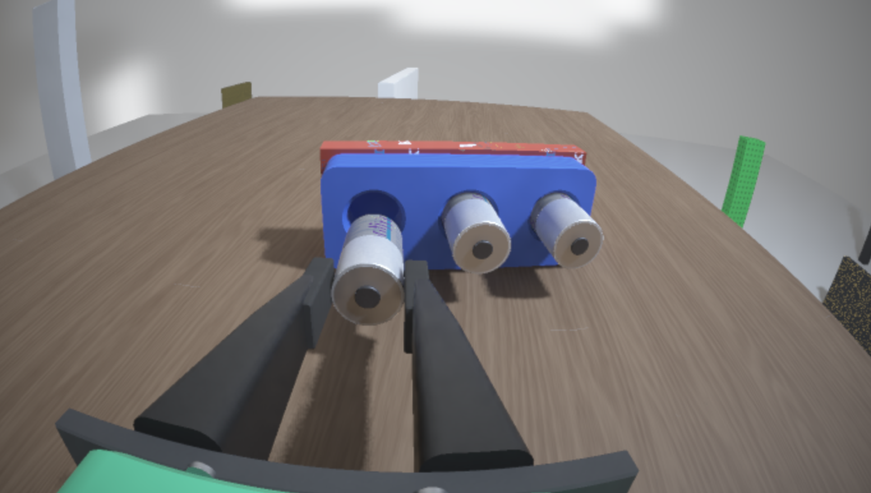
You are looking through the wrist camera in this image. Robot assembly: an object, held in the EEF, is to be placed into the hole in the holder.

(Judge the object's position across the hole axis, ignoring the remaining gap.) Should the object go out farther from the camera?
No
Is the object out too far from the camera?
Yes
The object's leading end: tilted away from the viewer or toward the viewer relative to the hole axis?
Away
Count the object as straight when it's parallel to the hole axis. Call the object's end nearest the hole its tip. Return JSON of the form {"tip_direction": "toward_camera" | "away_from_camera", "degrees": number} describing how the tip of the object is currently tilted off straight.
{"tip_direction": "away_from_camera", "degrees": 5}
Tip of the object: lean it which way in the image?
Left
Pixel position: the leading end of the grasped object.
(374, 240)
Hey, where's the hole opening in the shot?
(374, 219)
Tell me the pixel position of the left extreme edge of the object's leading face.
(346, 239)
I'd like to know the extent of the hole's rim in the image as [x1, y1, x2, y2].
[346, 193, 401, 243]
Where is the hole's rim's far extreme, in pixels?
(373, 243)
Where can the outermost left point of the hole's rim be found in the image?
(346, 218)
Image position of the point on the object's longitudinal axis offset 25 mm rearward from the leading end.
(371, 264)
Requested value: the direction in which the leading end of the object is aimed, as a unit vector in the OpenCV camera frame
[-0.04, -0.29, 0.96]
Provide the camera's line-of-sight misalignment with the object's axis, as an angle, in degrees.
23
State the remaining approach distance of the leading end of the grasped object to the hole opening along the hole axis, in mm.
14 mm
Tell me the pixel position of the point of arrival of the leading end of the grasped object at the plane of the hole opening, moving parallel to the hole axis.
(374, 227)
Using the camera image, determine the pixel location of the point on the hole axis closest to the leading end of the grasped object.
(373, 232)
